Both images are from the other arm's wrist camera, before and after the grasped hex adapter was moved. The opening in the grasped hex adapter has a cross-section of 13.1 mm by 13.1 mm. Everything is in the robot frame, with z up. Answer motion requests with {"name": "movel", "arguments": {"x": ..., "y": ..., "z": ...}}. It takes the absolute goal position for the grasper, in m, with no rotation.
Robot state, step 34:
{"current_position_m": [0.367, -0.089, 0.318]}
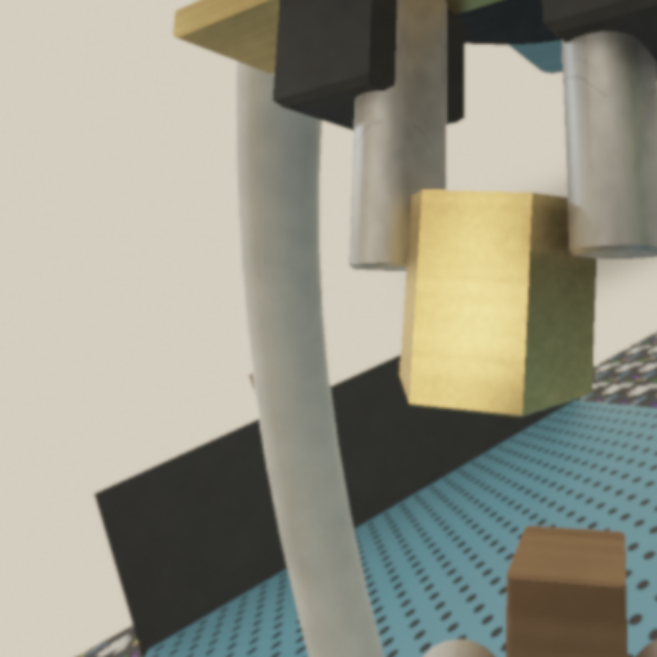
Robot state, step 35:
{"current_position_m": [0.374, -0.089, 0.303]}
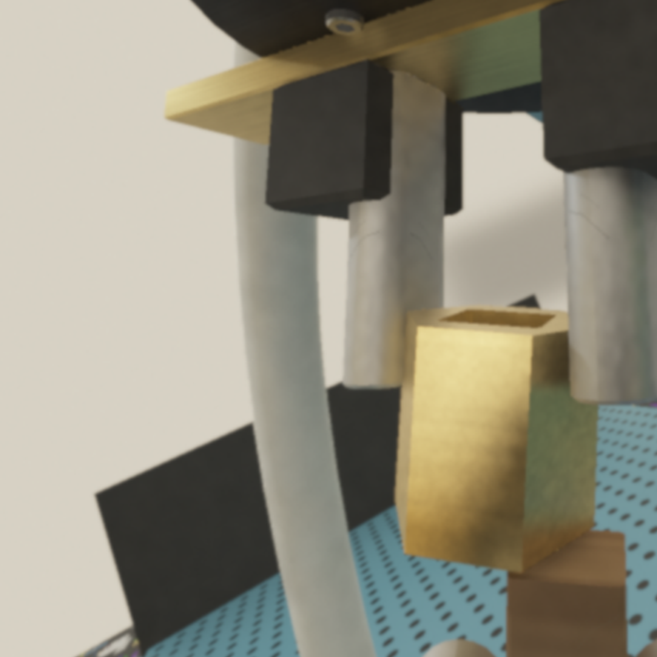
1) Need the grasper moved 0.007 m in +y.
{"name": "movel", "arguments": {"x": 0.374, "y": -0.082, "z": 0.303}}

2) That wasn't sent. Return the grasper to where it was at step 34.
{"name": "movel", "arguments": {"x": 0.367, "y": -0.089, "z": 0.318}}
